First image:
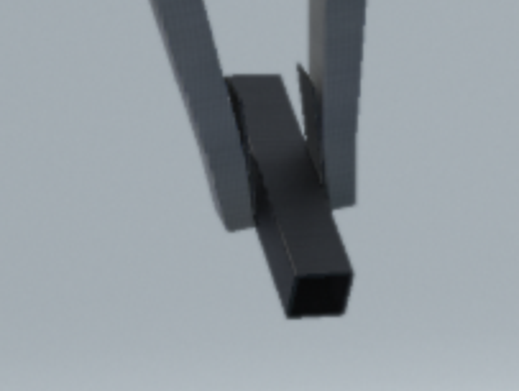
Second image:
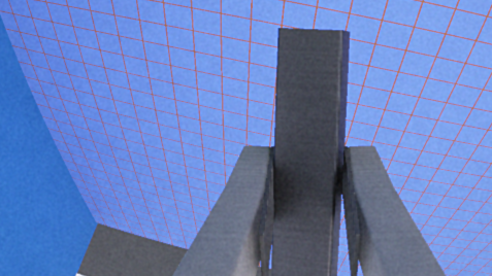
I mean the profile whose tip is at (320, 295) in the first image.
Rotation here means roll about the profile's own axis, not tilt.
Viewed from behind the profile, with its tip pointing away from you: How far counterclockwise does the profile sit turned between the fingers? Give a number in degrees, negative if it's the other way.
+11

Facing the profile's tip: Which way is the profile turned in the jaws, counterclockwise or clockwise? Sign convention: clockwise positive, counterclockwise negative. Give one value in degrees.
+11
